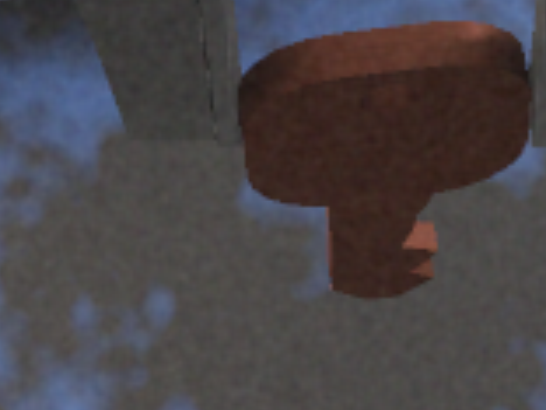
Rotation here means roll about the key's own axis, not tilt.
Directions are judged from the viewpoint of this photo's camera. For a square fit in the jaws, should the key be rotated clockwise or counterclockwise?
Clockwise
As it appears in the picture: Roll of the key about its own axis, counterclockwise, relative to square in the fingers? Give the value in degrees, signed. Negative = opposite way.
8
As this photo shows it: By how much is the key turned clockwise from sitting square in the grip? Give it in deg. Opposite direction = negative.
-8
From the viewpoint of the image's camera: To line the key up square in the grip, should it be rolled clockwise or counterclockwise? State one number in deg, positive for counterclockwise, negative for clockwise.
-8
